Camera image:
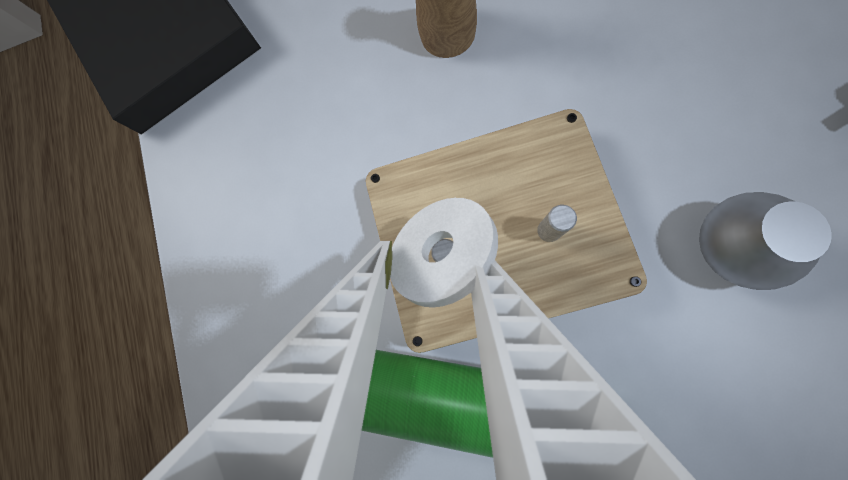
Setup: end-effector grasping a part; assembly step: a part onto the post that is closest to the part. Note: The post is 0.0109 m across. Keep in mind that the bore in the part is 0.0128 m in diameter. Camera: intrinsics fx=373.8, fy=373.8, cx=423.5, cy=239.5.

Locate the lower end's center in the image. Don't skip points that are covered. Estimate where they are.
(443, 253)

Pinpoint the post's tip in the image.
(444, 251)

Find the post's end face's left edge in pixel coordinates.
(432, 251)

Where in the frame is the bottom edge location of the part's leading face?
(432, 307)

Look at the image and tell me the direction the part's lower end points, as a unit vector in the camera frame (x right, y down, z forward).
[0.52, 0.50, 0.69]

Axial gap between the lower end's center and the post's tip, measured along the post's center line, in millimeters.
Hard to tell from nearly end-on: probably 1 to 17 mm. A side view would settle it.

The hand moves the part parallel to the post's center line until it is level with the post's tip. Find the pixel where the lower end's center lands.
(446, 258)

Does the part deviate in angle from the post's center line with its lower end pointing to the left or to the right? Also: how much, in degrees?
right, 25 deg

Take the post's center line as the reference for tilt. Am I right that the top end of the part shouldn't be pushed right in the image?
No

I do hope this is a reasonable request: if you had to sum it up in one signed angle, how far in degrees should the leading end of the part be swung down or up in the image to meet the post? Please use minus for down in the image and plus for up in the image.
+22°

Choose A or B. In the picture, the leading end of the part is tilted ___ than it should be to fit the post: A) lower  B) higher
A

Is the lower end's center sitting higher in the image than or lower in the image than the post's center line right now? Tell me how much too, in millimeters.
lower, 2.6 mm

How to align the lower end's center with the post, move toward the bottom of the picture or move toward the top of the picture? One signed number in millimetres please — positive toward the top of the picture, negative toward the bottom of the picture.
2.6
